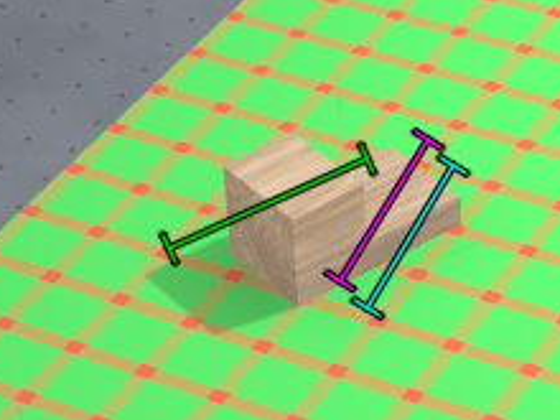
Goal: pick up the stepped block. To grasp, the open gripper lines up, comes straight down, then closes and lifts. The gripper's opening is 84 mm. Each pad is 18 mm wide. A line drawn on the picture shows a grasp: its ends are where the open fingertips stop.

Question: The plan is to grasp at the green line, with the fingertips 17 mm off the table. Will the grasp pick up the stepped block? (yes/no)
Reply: yes
